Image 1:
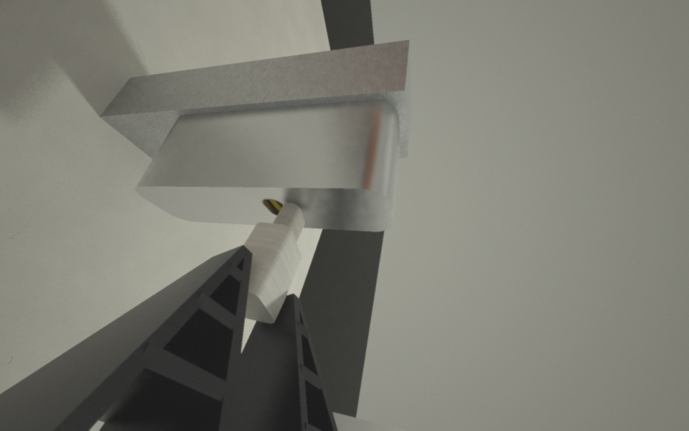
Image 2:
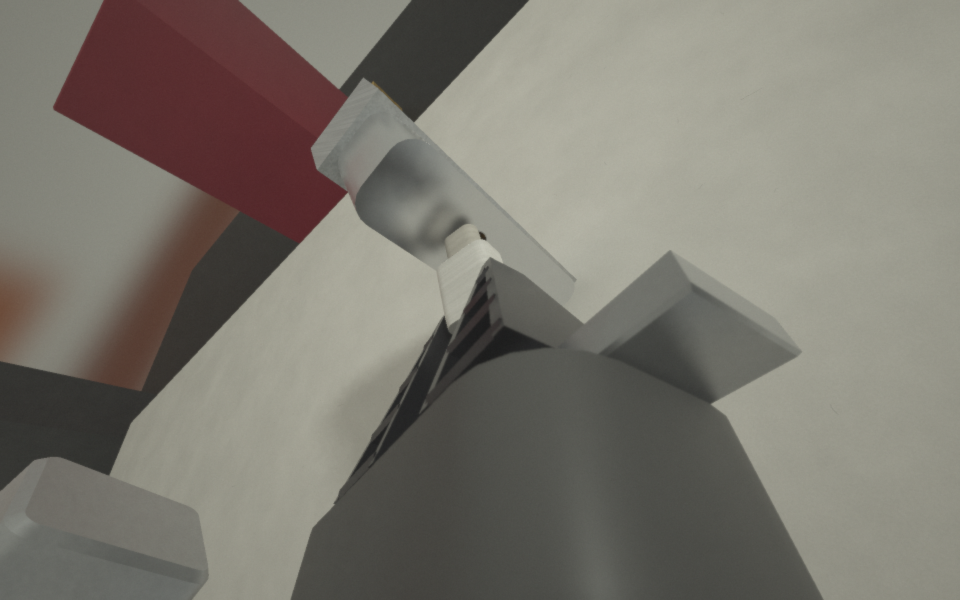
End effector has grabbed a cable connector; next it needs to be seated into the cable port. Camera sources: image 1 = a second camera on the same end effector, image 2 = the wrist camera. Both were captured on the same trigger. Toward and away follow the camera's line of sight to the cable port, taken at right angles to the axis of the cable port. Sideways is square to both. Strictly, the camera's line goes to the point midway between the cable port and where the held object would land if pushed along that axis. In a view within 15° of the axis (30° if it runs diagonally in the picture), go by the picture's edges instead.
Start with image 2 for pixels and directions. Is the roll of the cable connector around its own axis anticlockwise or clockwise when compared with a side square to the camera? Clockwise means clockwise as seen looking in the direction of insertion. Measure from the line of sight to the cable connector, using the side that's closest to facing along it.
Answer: anticlockwise

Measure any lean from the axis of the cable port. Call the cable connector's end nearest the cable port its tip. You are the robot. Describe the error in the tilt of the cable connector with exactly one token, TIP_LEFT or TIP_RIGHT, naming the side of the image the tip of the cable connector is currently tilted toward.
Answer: TIP_RIGHT

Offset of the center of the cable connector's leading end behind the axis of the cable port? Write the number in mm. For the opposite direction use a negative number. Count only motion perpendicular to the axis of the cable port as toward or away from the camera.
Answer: -6.9

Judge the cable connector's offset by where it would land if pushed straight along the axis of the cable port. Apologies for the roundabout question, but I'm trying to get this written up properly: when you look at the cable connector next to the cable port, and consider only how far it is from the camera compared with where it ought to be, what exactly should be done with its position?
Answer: Move it farther from the camera

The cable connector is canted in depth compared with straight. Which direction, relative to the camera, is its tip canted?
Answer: Toward the camera

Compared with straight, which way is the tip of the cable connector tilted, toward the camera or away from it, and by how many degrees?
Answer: Toward the camera, 4°

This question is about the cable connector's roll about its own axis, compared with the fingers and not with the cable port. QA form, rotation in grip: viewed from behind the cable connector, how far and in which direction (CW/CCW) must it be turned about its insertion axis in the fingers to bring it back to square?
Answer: 21° CCW
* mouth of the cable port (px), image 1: [276, 208]
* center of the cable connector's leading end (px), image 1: [294, 214]
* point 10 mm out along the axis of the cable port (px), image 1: [268, 234]
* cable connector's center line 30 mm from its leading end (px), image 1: [253, 293]
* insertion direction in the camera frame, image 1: [0.16, -0.87, 0.46]
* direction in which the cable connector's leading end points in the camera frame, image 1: [0.24, -0.70, 0.68]
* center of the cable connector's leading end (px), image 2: [461, 236]
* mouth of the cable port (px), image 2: [470, 247]
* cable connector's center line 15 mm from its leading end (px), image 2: [470, 270]
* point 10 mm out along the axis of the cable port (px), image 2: [483, 262]
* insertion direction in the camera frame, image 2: [-0.40, -0.54, 0.74]
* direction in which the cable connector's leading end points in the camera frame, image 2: [-0.20, -0.74, 0.64]
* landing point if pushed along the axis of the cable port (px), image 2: [458, 234]
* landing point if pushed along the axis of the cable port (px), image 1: [295, 210]
